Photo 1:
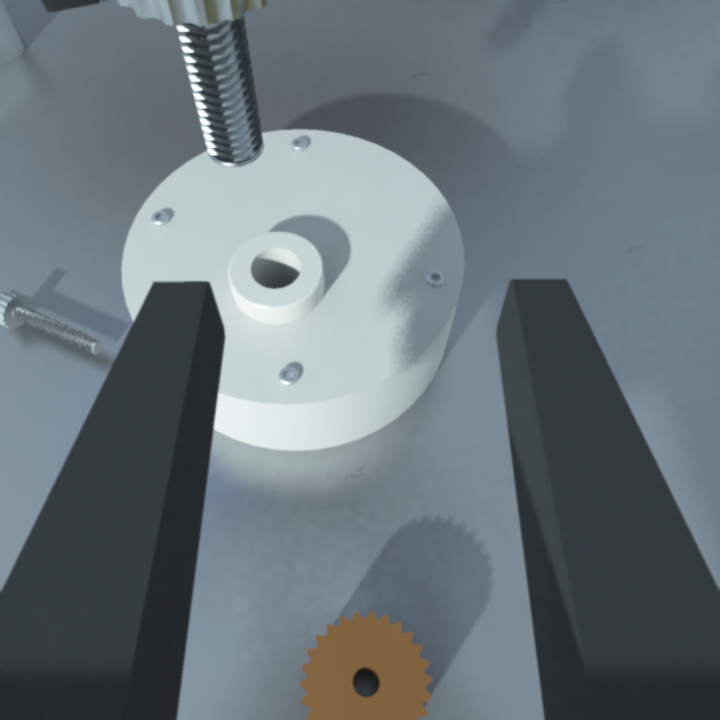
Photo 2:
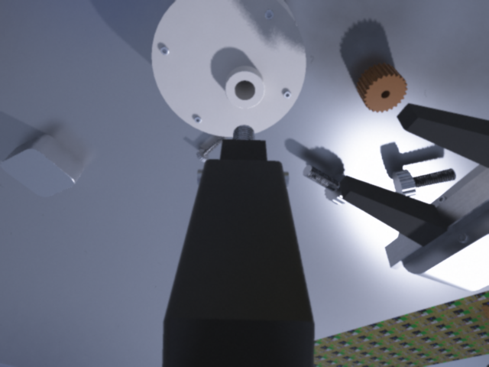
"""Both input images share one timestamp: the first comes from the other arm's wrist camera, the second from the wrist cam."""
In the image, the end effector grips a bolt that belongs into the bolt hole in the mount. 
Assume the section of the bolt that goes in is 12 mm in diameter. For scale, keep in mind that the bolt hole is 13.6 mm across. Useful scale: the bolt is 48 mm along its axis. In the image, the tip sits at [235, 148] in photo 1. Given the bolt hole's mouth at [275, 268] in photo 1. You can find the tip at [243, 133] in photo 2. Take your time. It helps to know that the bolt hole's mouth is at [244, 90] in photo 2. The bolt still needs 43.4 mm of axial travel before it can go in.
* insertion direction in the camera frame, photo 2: [0.01, -0.68, 0.73]
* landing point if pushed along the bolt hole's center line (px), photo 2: [244, 96]

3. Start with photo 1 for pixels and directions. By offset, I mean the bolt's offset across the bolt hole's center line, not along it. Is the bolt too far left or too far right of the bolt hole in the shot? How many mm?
Left, 4.1 mm

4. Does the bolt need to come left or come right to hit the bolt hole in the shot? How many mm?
Right, 4.1 mm
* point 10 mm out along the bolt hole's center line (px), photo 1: [271, 244]
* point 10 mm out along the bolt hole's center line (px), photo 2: [244, 97]

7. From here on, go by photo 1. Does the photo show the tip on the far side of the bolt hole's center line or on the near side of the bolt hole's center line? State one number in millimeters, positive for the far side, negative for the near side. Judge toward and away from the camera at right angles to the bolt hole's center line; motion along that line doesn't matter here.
-0.6
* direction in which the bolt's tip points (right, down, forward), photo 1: [-0.02, 0.48, 0.88]
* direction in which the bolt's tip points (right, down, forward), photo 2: [0.01, -0.68, 0.73]
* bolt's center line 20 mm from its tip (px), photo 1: [218, 63]
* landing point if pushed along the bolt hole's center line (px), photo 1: [260, 272]
